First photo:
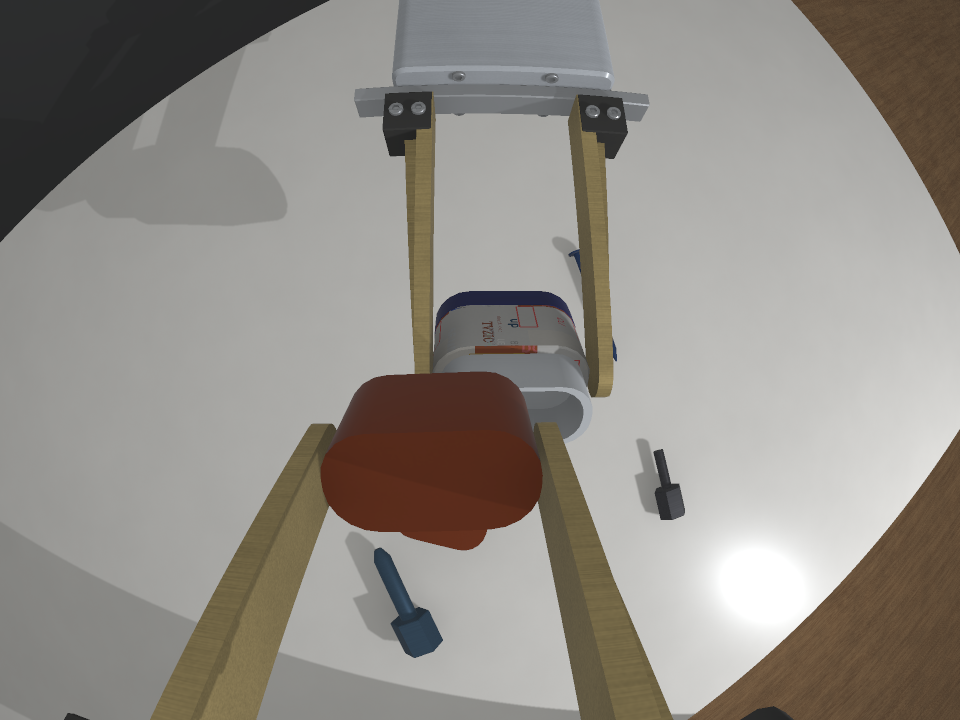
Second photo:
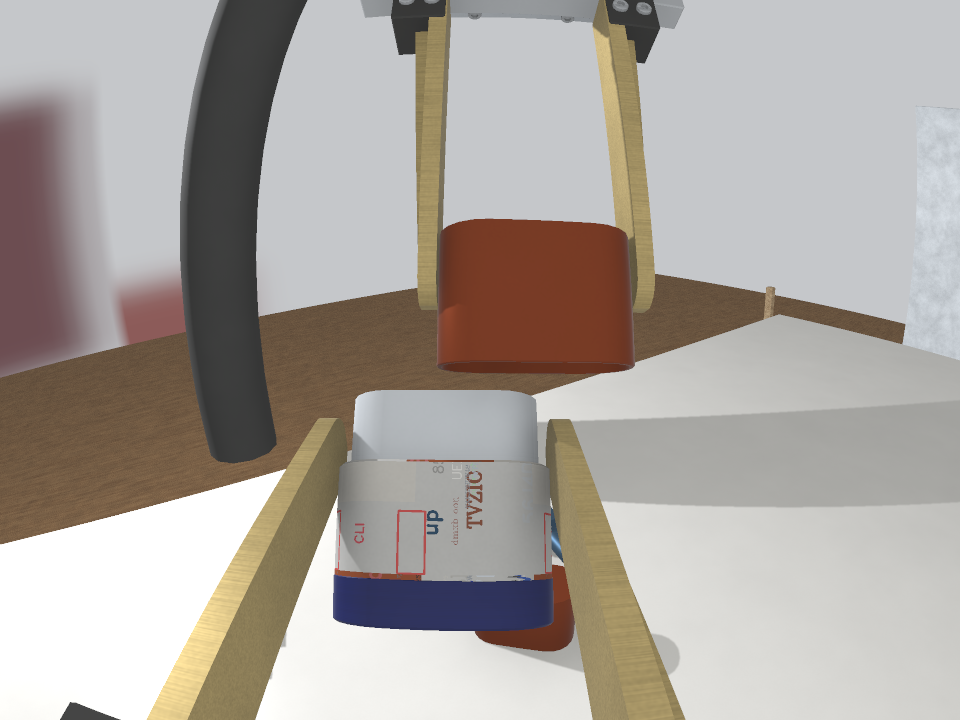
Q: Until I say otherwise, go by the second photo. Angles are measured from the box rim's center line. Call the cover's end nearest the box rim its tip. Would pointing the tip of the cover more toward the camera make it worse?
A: No

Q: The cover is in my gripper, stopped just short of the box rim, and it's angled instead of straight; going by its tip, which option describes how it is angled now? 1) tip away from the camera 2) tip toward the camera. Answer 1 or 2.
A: 1

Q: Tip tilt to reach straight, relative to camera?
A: 15° toward the camera.

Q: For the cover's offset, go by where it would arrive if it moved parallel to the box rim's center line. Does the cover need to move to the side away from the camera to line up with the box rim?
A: Yes

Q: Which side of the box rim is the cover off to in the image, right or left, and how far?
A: Right, 23.6 mm

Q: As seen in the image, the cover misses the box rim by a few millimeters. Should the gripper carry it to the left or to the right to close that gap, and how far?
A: To the left, 23.6 mm
